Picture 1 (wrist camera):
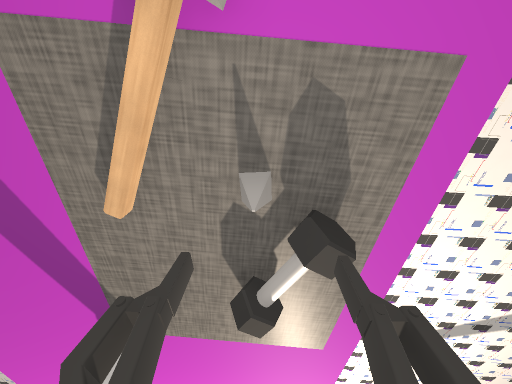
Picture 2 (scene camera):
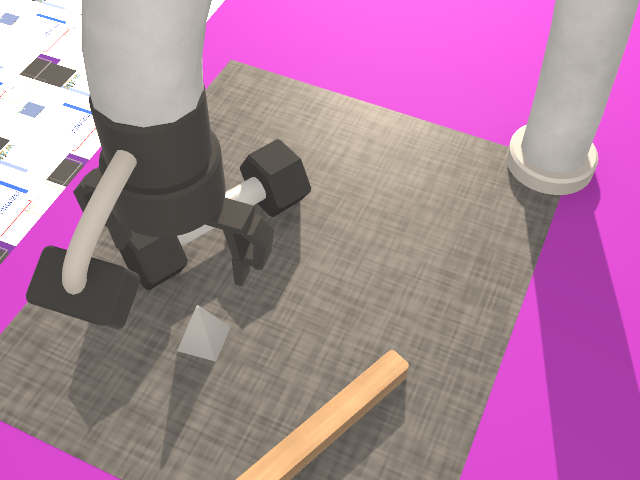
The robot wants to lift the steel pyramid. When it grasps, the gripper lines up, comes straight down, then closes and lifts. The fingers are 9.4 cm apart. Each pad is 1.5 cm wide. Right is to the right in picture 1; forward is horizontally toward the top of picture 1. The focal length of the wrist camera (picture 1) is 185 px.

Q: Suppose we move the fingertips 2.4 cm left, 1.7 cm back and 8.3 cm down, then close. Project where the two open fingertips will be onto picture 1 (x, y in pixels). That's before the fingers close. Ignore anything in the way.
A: [199, 212] and [284, 213]

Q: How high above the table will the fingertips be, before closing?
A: 2.1 cm

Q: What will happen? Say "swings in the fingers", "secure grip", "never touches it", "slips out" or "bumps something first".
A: never touches it
